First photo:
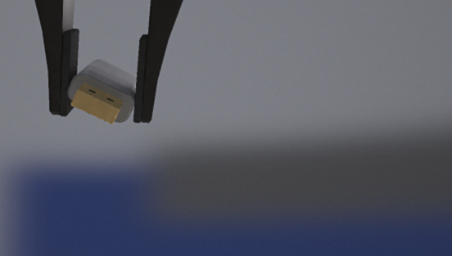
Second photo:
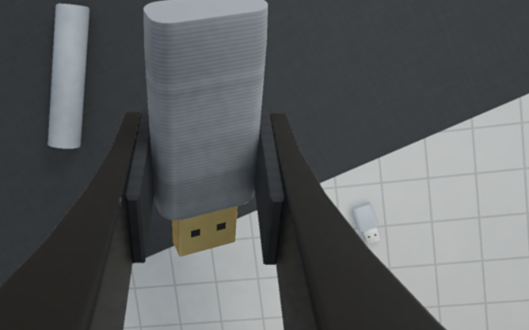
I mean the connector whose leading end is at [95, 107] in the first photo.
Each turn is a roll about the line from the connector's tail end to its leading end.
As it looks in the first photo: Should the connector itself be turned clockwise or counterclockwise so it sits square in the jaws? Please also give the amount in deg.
20.5° counterclockwise
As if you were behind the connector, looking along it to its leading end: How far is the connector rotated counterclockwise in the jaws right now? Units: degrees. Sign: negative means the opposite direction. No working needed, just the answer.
20.5
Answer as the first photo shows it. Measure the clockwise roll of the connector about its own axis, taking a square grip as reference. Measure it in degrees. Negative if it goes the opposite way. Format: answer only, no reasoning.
20.5
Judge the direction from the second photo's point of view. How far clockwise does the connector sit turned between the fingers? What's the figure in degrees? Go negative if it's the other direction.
-20.5
